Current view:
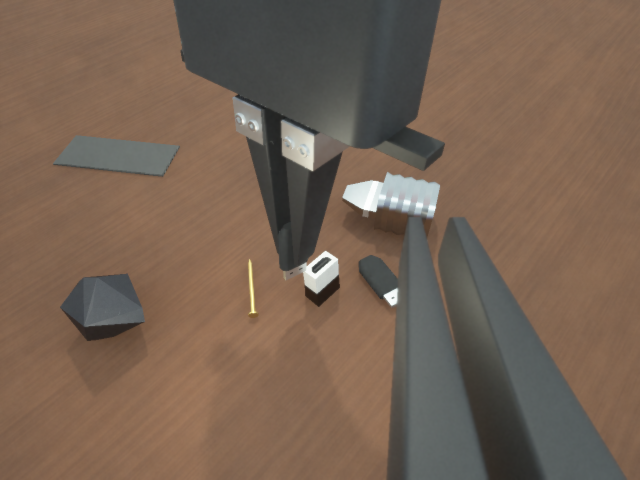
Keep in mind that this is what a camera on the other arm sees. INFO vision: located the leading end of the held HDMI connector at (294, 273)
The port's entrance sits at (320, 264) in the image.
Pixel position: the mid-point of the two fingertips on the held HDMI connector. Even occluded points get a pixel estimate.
(295, 254)
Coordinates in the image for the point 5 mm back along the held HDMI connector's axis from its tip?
(294, 267)
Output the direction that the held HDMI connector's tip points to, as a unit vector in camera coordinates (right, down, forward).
[-0.03, 0.71, 0.70]
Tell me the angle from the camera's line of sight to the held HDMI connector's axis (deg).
41°
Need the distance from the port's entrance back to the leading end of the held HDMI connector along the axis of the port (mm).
1.7 mm
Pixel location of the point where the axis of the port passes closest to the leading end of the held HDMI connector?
(320, 262)
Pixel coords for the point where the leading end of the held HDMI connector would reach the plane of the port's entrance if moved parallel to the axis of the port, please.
(294, 275)
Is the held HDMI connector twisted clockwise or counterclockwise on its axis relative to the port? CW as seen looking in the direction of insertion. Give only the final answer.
clockwise
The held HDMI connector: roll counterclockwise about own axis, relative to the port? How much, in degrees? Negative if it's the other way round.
-12
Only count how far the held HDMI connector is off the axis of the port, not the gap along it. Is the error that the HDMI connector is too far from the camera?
No
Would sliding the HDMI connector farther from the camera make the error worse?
No
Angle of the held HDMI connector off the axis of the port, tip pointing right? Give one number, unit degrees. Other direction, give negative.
-5
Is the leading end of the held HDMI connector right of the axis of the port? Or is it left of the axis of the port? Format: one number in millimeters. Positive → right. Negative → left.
-16.2
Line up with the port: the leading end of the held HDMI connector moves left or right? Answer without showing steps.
right
